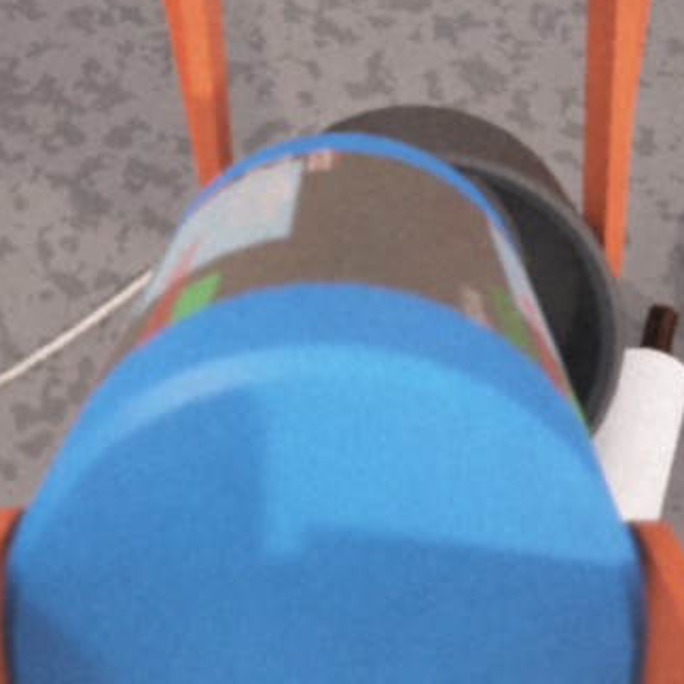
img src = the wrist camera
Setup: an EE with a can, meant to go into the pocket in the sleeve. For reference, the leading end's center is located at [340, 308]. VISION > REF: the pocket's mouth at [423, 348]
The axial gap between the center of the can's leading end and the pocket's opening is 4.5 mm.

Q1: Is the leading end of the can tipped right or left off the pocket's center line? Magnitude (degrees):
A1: 0.5° right

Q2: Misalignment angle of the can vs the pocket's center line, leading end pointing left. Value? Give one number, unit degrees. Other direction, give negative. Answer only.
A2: -0.5

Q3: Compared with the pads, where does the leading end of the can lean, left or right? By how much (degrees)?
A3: 1.0° right
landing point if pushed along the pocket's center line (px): [340, 298]

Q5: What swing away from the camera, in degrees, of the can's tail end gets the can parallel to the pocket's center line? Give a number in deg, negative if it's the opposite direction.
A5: 0.2
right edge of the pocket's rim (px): [604, 336]

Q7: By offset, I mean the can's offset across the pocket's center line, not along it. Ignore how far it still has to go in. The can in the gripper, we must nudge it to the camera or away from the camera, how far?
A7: Away from the camera, 10.1 mm.

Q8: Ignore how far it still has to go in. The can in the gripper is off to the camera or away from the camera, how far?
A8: To the camera, 10.1 mm.
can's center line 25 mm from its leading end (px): [337, 369]
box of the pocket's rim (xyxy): [242, 173, 603, 510]
